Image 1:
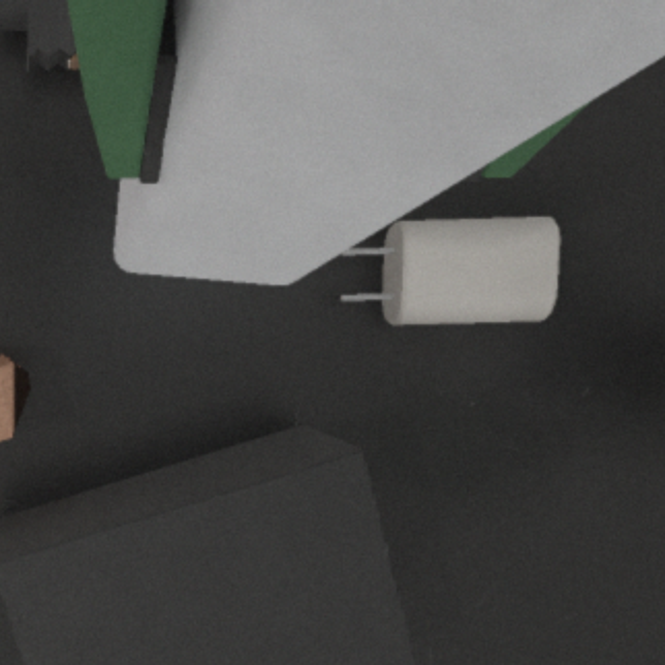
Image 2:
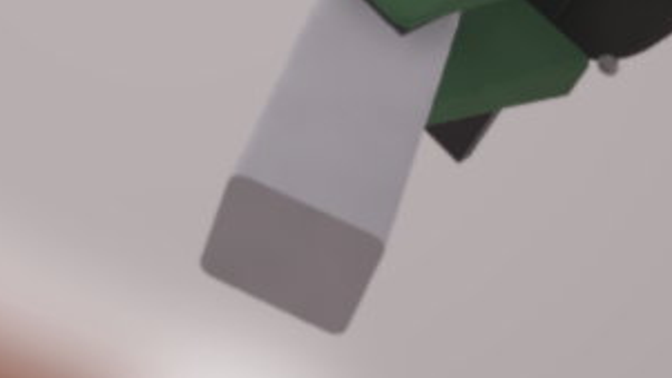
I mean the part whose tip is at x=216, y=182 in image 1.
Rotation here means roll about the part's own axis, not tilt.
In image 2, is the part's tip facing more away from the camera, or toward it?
toward
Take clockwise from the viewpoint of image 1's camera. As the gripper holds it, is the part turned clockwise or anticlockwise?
clockwise
